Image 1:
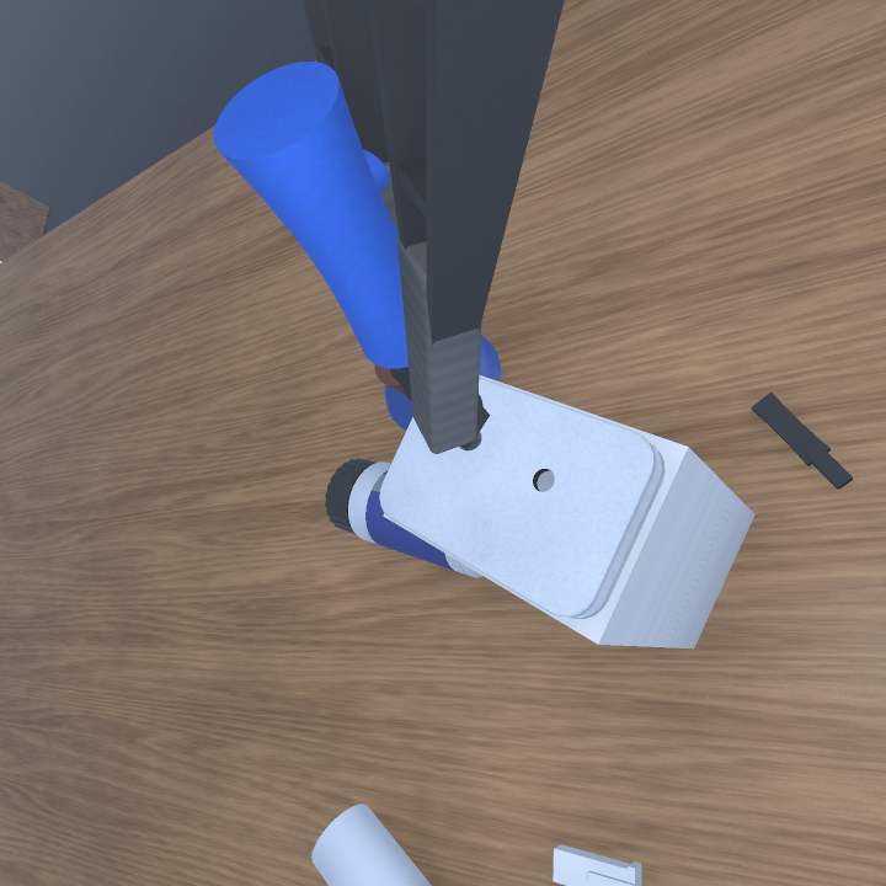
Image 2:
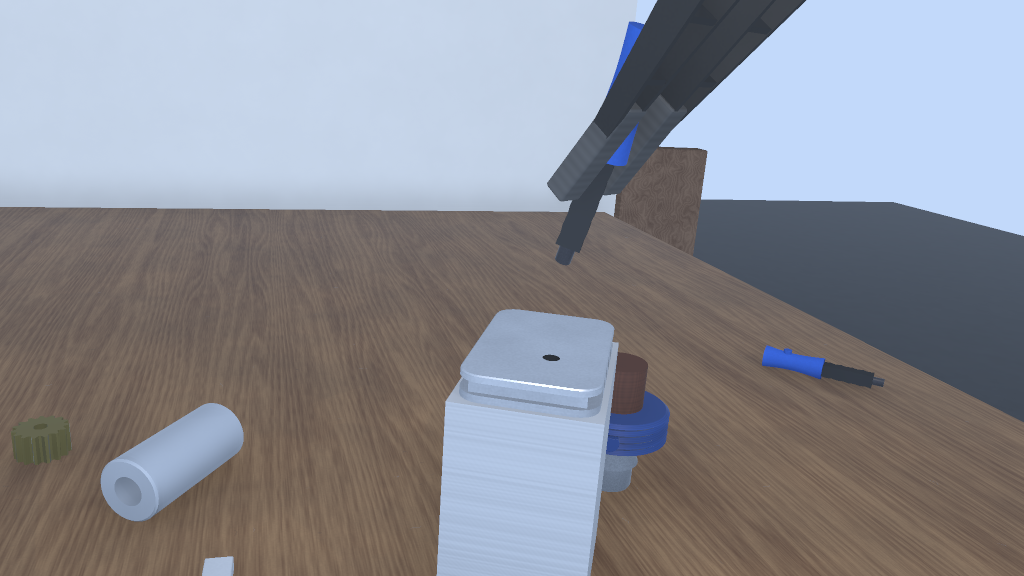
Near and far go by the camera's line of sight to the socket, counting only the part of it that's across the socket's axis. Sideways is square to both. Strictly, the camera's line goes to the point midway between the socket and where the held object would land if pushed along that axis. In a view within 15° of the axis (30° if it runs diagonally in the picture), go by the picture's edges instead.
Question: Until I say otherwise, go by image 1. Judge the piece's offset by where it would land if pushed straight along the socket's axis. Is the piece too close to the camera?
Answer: No.
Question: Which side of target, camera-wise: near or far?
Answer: Far.
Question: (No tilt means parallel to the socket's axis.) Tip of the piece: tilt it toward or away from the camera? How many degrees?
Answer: Toward, 8.7°
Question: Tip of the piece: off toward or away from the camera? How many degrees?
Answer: Away, 8.7°
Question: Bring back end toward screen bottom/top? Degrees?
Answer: Toward screen bottom, 16.3°
